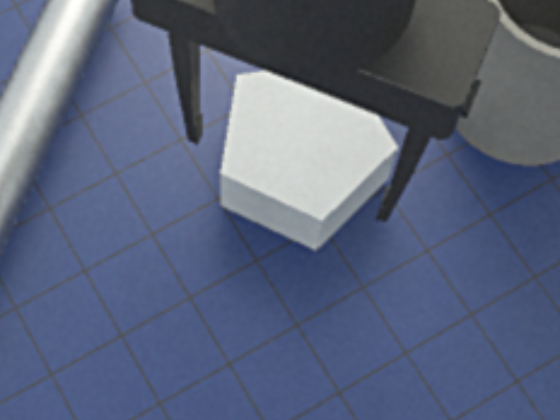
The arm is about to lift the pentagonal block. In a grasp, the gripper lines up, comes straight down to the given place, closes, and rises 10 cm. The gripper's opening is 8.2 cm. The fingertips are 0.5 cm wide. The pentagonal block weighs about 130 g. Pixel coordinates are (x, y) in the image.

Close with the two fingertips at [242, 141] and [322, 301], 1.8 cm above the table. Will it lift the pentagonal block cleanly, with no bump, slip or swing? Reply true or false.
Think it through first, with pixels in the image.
Way in: a finger hits the pentagonal block at [238, 125].
Answer: false
